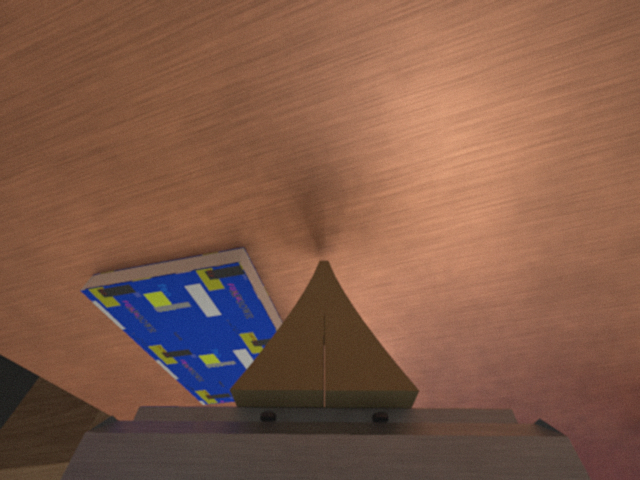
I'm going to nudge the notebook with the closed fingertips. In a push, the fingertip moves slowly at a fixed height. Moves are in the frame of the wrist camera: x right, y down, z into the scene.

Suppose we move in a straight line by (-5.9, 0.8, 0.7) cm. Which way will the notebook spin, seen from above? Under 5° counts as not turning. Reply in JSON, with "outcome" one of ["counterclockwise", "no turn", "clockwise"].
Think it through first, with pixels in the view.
The push goes from (323, 263) to (214, 276).
In the view, it goes mostly left.
The center of mass is at (219, 343).
The push's line passes above the center of mass.
Pushing left, above the center of mass, turns it counterclockwise.
Answer: {"outcome": "counterclockwise"}
